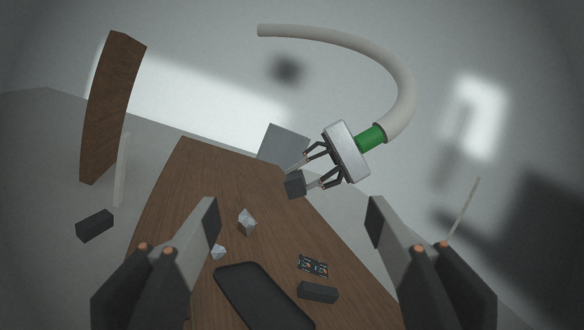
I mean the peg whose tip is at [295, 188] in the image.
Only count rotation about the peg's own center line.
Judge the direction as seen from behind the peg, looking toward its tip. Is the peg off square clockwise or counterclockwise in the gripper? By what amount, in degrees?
counterclockwise, 12°
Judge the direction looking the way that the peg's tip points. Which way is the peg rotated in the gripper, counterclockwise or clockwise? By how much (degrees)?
counterclockwise, 12°
